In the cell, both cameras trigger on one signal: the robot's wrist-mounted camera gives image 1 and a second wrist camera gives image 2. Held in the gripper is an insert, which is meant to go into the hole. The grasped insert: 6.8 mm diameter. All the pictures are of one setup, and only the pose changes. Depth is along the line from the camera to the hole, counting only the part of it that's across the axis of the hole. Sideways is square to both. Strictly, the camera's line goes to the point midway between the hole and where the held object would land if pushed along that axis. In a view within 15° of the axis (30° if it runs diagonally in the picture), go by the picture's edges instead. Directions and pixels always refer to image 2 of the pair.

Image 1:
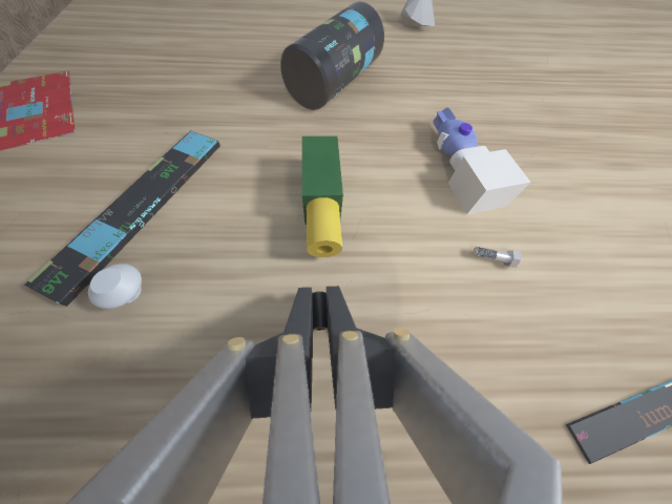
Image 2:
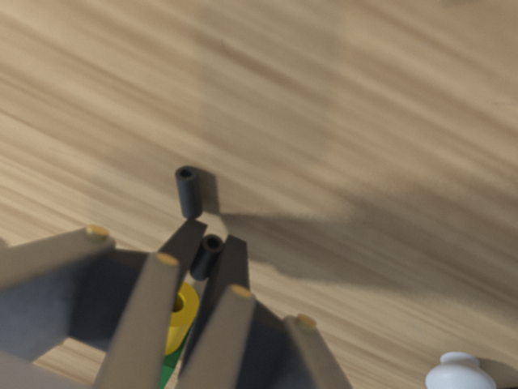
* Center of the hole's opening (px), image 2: [172, 301]

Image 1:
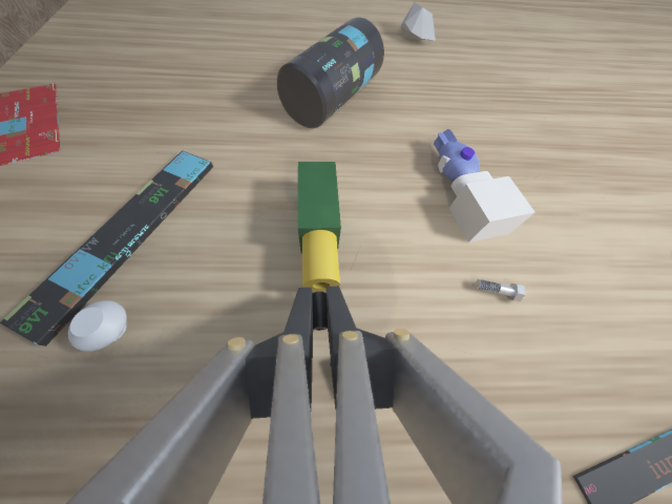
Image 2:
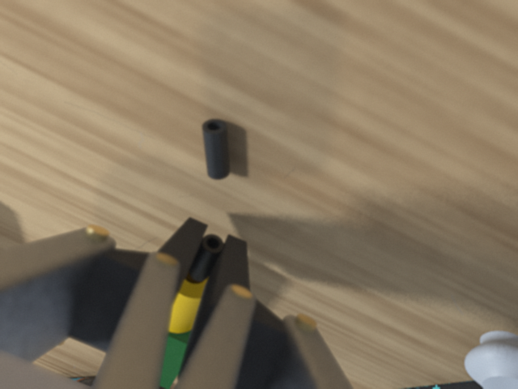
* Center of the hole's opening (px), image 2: [194, 272]

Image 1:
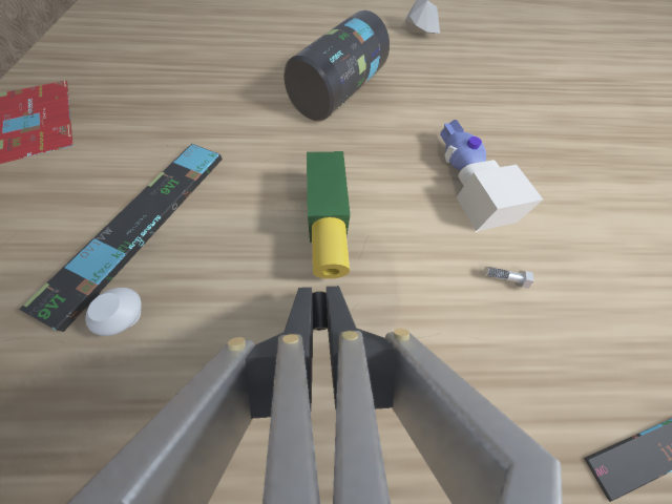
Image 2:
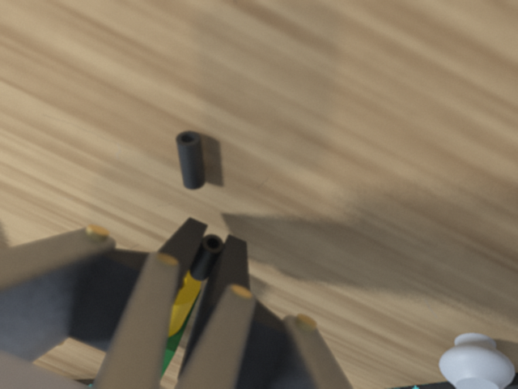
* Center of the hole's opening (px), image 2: [173, 279]

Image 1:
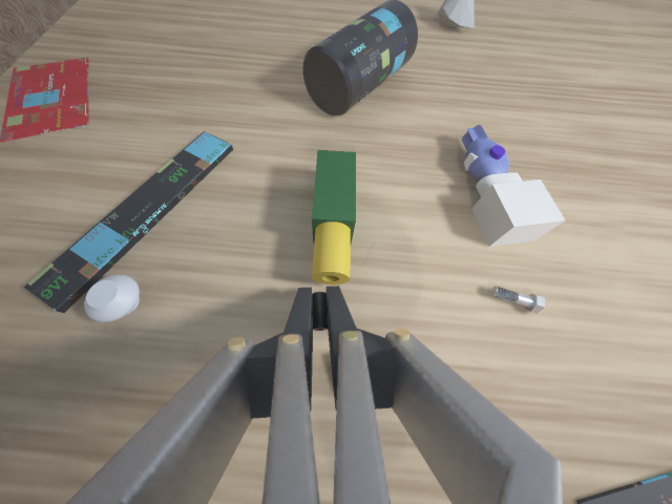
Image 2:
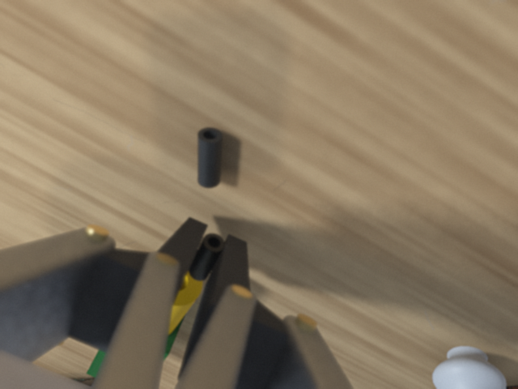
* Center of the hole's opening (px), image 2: [175, 279]

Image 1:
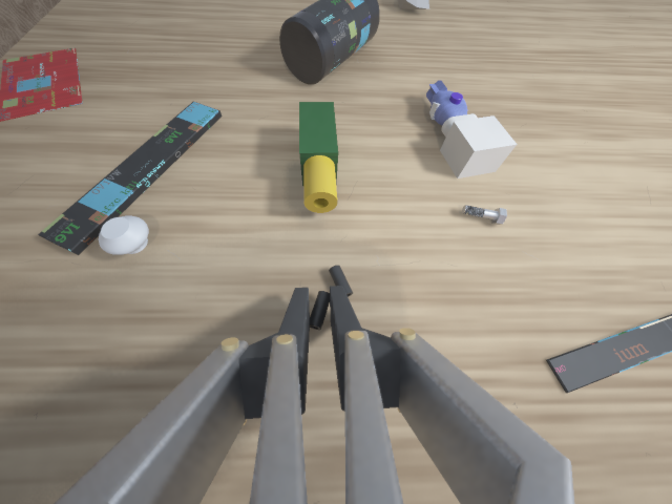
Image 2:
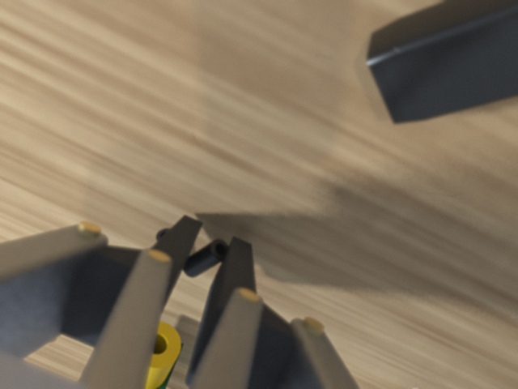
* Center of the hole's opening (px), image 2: [156, 343]

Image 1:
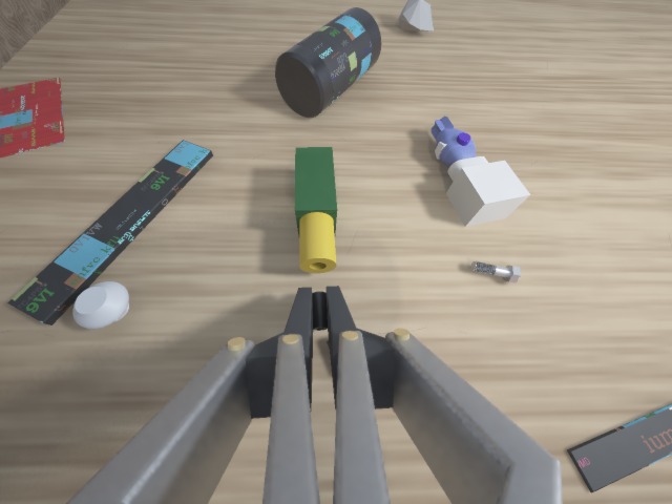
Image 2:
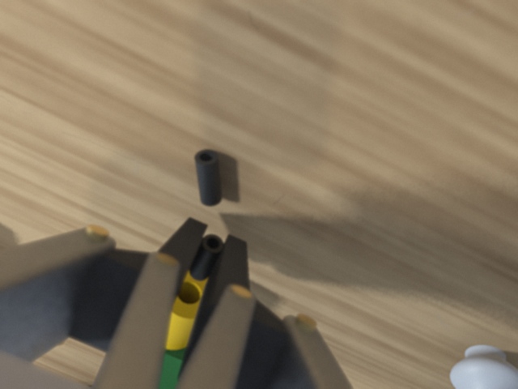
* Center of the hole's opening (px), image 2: [189, 292]
